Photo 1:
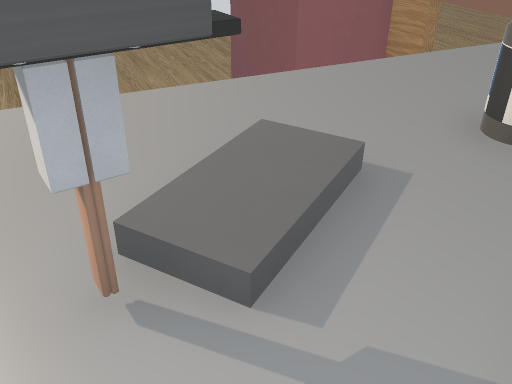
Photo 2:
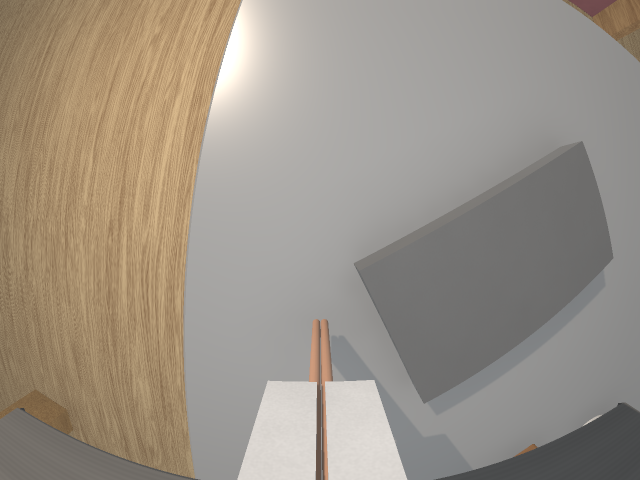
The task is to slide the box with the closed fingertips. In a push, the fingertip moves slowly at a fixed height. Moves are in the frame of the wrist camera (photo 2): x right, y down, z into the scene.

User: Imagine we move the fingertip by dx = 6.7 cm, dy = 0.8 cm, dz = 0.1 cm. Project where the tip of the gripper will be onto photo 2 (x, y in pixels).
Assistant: (452, 341)

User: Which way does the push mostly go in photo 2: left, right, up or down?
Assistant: right

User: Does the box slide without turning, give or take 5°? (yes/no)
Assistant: no
